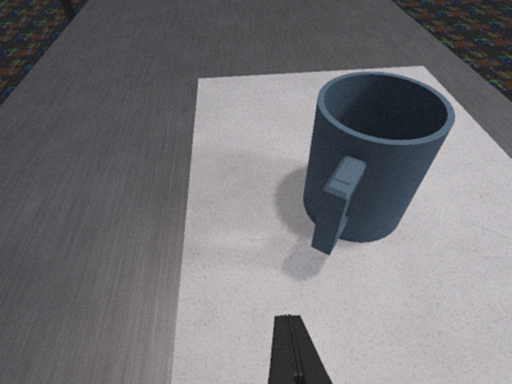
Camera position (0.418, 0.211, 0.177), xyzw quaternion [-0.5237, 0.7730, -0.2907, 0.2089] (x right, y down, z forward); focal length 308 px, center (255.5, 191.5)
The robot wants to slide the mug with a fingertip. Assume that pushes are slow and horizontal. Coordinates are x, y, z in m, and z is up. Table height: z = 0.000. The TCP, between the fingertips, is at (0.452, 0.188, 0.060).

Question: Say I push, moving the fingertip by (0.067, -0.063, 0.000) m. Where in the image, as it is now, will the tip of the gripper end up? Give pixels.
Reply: (338, 164)

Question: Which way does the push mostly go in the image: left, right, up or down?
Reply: up

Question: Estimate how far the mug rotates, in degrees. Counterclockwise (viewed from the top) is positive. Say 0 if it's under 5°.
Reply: -7

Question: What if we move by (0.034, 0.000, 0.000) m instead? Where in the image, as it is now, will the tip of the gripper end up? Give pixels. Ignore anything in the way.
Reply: (254, 250)

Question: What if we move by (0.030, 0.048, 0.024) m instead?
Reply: (122, 268)

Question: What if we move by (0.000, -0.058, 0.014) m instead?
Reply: (427, 252)

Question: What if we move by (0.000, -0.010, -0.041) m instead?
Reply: (301, 345)

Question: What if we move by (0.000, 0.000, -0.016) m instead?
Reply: (285, 337)

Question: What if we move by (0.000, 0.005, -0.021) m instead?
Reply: (273, 345)

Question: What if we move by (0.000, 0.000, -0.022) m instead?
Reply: (284, 342)

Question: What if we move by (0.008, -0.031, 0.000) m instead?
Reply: (347, 275)
